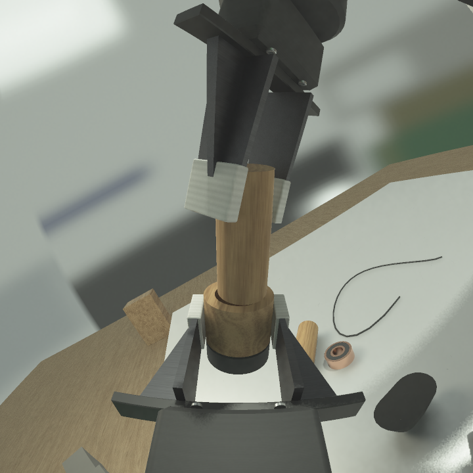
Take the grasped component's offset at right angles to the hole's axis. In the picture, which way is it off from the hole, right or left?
right
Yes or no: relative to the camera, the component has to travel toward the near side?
No
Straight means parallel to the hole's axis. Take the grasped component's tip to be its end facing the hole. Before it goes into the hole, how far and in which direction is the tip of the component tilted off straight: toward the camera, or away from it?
7° away from the camera
